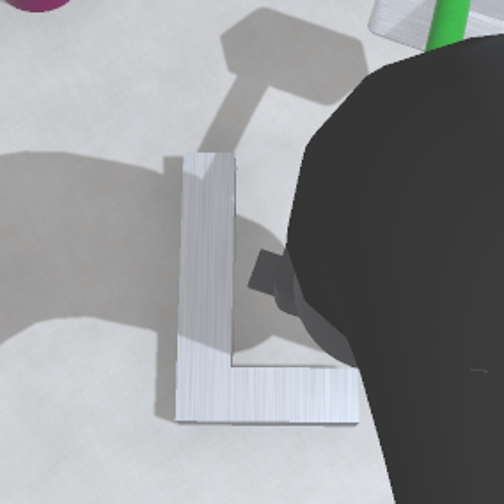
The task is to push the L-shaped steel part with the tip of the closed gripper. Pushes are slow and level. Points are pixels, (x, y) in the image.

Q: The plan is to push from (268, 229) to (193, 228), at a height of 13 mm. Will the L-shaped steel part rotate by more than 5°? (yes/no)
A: yes

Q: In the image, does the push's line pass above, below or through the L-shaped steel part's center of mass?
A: Above it

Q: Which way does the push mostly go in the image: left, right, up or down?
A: left
